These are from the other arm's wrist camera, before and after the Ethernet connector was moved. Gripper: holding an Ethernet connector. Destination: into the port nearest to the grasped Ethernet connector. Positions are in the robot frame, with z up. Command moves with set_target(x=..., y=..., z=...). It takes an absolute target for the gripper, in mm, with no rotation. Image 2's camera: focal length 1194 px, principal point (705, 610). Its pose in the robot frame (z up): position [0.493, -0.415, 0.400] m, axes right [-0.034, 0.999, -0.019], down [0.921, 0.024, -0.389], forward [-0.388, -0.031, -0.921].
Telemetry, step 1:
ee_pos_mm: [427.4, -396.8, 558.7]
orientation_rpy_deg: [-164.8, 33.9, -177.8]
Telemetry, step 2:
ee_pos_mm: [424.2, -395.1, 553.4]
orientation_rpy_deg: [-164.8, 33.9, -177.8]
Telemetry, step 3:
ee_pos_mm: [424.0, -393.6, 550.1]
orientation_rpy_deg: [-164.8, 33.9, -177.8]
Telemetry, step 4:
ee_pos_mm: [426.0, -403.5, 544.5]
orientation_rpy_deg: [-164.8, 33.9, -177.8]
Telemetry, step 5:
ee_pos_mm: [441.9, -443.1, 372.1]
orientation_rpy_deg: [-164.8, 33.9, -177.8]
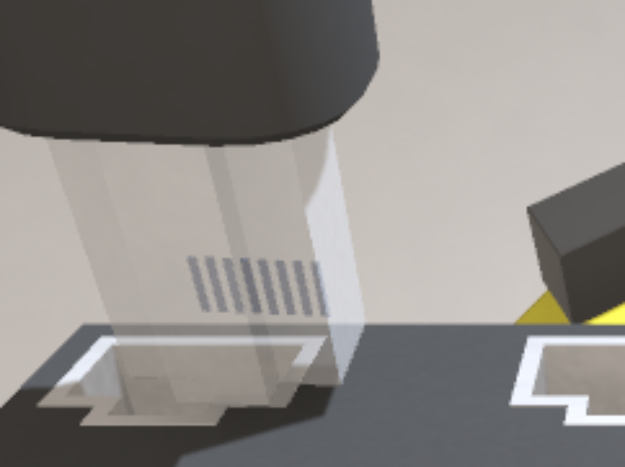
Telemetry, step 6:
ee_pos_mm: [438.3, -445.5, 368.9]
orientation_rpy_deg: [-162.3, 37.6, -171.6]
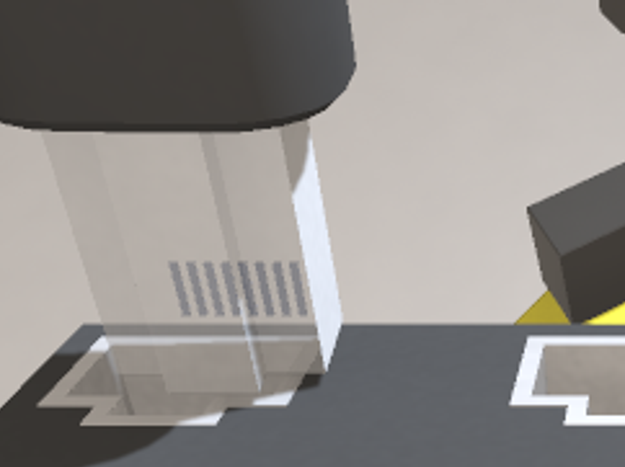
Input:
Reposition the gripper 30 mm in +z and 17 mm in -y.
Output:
set_target(x=438.3, y=-462.5, z=398.9)
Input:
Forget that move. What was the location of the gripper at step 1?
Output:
[427.4, -396.8, 558.7]
